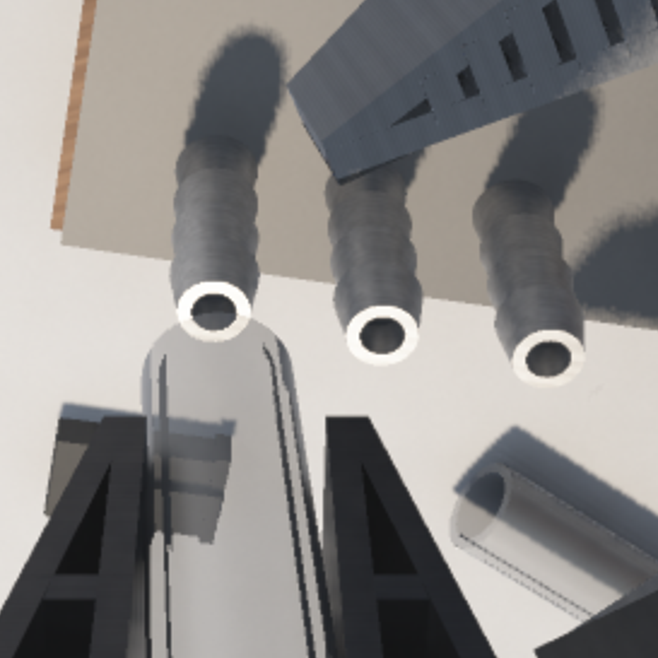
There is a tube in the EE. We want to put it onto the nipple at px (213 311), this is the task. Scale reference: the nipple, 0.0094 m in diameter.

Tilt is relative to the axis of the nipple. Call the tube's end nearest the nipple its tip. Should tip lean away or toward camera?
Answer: toward

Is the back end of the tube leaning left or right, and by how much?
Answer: Right, 3°

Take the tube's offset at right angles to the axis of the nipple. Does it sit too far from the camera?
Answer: No.
